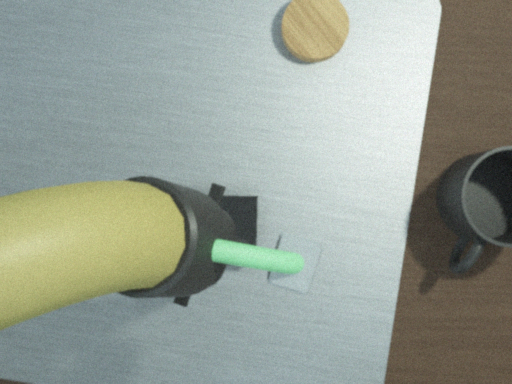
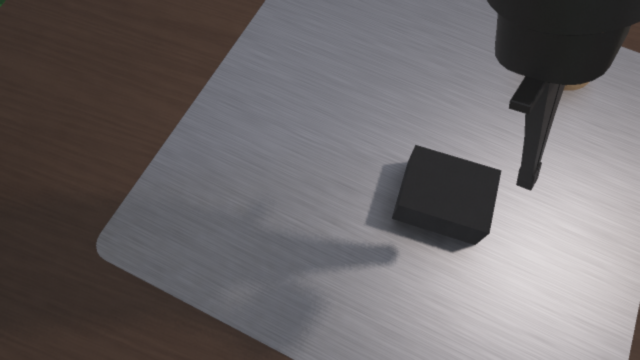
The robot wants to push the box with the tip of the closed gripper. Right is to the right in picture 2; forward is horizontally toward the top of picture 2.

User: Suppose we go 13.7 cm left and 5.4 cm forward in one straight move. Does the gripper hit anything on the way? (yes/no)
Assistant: no
